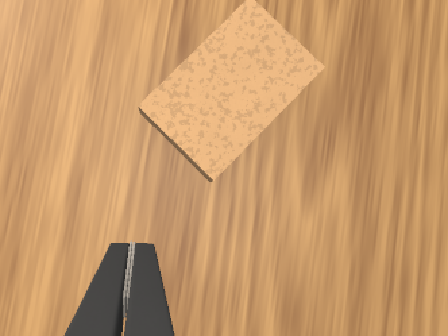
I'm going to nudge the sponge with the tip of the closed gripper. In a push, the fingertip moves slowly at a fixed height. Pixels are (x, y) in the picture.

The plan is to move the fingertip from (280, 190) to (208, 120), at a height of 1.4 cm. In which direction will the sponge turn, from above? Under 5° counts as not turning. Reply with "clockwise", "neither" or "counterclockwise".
clockwise
